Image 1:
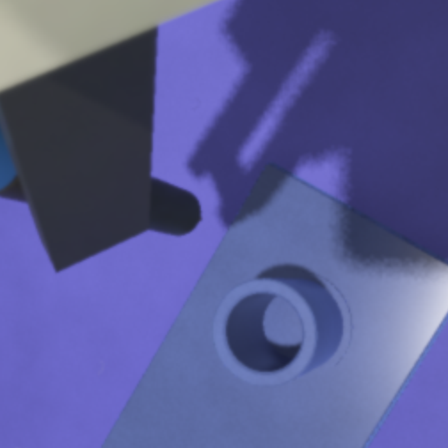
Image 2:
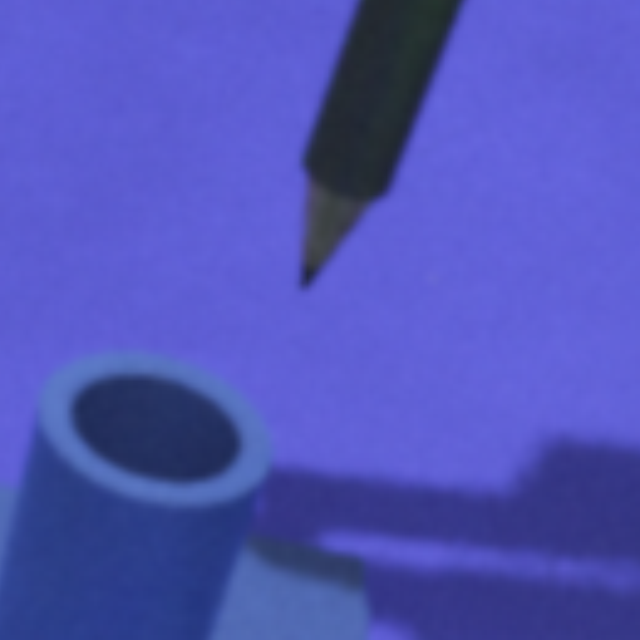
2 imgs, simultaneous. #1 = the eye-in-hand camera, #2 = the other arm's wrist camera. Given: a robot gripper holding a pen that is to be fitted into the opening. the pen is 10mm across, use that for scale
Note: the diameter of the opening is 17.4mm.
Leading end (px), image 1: (200, 219)
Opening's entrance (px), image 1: (262, 332)
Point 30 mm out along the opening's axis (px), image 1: (219, 342)
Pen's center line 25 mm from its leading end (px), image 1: (161, 207)
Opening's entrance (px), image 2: (157, 422)
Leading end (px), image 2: (303, 287)
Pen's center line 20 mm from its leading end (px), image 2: (361, 133)
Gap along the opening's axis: 3 mm
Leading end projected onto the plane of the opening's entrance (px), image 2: (295, 313)
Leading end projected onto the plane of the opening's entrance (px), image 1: (205, 220)
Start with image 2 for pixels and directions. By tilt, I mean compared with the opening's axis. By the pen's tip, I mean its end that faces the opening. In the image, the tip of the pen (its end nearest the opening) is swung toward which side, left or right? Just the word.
left
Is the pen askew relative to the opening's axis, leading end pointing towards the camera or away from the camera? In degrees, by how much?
1° away
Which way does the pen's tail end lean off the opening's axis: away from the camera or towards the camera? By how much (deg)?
1° towards
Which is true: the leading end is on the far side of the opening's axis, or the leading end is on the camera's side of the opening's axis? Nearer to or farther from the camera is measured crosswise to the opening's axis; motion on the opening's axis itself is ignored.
Far side
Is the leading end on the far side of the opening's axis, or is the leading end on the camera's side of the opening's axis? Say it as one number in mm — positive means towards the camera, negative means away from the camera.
-27
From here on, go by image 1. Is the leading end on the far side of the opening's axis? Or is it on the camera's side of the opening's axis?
Far side
